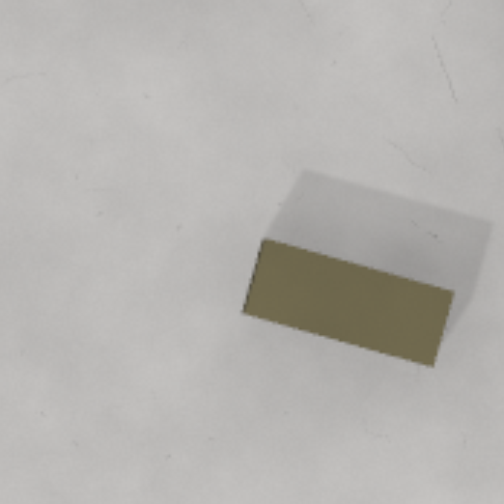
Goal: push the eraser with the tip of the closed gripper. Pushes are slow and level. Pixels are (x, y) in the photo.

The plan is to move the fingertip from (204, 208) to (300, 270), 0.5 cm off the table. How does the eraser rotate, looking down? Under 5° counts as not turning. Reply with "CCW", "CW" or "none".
none
